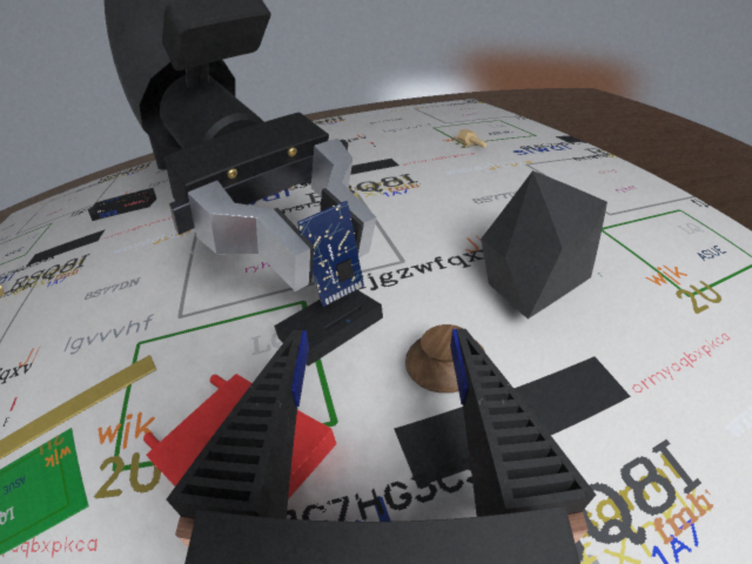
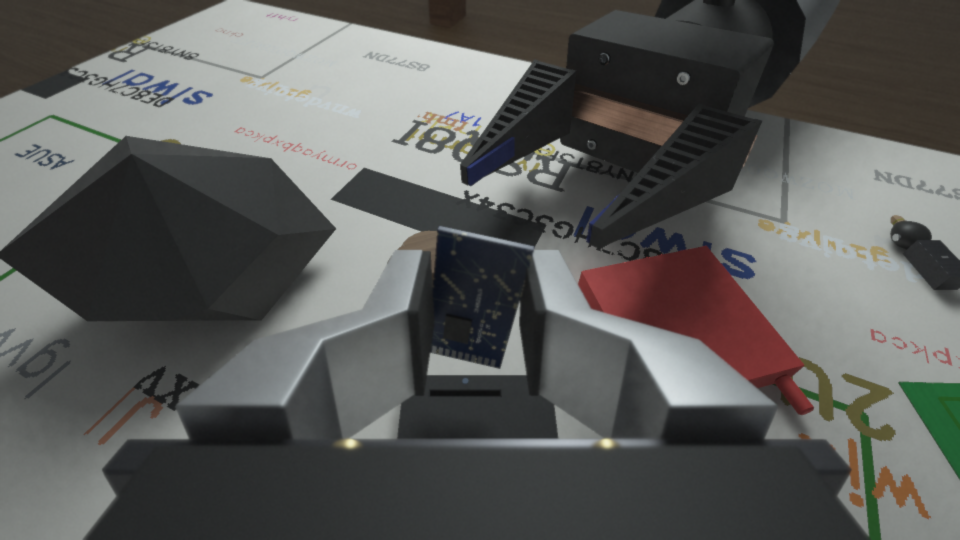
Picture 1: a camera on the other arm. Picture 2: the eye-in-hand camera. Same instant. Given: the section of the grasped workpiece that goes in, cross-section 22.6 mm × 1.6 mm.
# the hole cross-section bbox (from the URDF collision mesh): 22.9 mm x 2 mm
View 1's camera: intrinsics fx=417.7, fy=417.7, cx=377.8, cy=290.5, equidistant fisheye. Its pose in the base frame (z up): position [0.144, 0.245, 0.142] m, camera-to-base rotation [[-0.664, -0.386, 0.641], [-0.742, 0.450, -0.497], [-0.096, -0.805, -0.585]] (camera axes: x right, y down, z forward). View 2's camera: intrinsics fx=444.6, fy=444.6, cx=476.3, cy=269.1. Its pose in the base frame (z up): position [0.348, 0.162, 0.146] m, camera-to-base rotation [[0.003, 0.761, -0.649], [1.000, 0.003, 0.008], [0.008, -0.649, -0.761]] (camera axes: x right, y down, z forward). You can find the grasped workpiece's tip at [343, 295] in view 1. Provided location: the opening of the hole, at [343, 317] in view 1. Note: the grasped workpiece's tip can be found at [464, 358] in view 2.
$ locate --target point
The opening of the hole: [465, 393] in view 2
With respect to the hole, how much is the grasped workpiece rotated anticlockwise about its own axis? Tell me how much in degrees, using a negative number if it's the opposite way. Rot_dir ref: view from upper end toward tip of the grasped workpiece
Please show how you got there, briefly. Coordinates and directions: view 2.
Across its tip, its midline runs from [428, 350] to [500, 367]
Matched to the hole, that would run from [426, 356] to [500, 361]
So it's rolled about 11° clockwise
Answer: -11
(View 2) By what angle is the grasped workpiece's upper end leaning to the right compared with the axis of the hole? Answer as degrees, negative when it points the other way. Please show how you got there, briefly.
Tip at [464, 358]
30 mm back along its center line: [476, 291]
If it were straight, that would be at [462, 299]
The difference has a component of 14.1 px to the right
At about 3.93 px/mm, that's 14.1 / 3.93 = 3.6 mm
Its upper end leans asin(3.6 / 30) = 7° that way, so its tip points to the left
Answer: 7
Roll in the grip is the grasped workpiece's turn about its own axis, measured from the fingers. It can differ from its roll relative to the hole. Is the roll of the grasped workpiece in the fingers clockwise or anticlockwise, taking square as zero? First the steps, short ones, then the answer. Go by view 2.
Across its tip, its midline runs from [428, 350] to [500, 367]
Square in the fingers, that would run from [426, 356] to [500, 361]
So it's rolled about 11° clockwise
Answer: Clockwise
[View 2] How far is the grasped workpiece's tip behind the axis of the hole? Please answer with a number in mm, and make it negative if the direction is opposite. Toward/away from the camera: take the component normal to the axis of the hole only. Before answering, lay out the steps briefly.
View 2: tip at [464, 358], hole at [465, 393]
View 1: tip at [343, 295], hole at [343, 317]
Let g be the gap along the axis, d the offset away from view 2's camera, and s the offset to the right in view 2
s ≈ 0.0 mm
In view 2 it looks 10.1 mm out along the axis: 0.42 g + 0.91 d = 10.1
In view 1 it looks 10.5 mm out along the axis: 0.78 g - 0.52 d - 0.34 s = 10.5
Solving: g = 16.0 mm, d = 3.7 mm
Answer: 3.7
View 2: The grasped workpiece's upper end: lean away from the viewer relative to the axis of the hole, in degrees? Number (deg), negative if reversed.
5
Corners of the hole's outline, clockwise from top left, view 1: [324, 328], [359, 306], [361, 307], [326, 329]
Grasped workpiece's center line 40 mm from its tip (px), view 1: [326, 227]
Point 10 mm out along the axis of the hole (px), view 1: [340, 302]
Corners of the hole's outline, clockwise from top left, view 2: [430, 390], [500, 390], [500, 396], [429, 396]
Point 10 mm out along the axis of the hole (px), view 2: [464, 379]
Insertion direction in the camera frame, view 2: [-0.01, 0.65, 0.76]
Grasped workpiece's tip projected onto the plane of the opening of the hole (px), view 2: [464, 382]
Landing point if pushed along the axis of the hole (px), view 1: [347, 320]
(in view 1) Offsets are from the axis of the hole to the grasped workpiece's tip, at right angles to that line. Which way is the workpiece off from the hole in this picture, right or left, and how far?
Right, 2.0 mm
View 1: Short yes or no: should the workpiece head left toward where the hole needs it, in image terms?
Yes
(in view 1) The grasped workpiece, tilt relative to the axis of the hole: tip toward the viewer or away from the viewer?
Away
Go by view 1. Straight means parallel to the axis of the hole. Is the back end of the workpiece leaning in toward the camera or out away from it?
toward
